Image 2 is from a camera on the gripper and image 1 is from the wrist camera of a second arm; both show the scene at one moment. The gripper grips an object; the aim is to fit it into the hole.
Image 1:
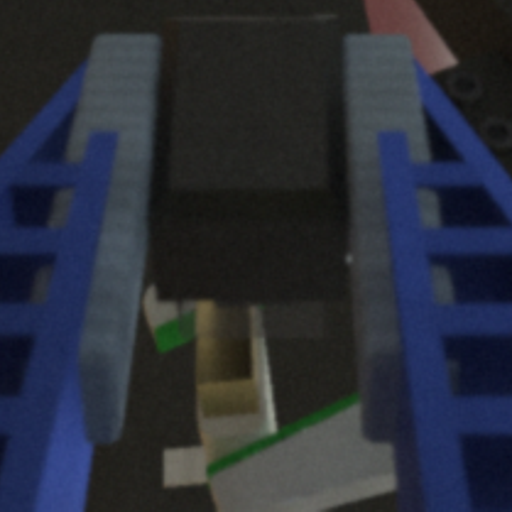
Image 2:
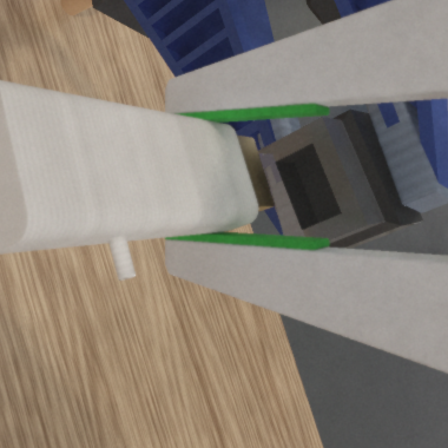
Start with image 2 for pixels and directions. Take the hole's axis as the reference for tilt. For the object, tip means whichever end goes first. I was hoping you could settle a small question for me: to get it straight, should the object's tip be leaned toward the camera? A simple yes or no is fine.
Yes
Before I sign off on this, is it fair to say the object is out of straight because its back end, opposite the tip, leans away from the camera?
No
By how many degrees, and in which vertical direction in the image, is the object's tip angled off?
2° down
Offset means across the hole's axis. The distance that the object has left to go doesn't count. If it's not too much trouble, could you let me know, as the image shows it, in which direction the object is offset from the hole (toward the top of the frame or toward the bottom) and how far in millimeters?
Toward the top of the frame, 2 mm
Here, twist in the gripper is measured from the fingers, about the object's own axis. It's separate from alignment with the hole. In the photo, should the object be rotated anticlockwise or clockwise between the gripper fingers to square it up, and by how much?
It should be rotated 20° clockwise between the fingers.
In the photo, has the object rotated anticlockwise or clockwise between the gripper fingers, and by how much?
It has rotated 20° anticlockwise between the fingers.
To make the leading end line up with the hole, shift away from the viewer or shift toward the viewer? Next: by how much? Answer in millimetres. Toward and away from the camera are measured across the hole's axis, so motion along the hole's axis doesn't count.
Toward, 4 mm
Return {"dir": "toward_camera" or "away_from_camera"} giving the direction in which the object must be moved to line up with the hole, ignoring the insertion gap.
{"dir": "toward_camera"}
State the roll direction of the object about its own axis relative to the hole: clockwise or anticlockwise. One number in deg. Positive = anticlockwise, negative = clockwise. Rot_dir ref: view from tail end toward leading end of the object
-4
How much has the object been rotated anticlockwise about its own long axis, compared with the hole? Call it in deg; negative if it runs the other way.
-4
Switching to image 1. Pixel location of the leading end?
(224, 333)
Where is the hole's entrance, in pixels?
(253, 248)
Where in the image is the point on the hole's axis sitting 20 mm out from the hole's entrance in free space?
(255, 343)
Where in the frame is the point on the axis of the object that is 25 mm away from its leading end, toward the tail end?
(242, 437)
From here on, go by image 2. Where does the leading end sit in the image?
(248, 178)
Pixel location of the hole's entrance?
(307, 186)
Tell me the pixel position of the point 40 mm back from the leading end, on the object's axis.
(48, 169)
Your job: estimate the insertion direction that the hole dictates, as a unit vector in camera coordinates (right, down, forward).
[0.60, -0.01, 0.80]
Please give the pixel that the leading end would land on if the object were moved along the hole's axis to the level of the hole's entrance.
(284, 177)
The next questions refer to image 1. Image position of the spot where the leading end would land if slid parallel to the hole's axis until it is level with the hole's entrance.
(221, 276)
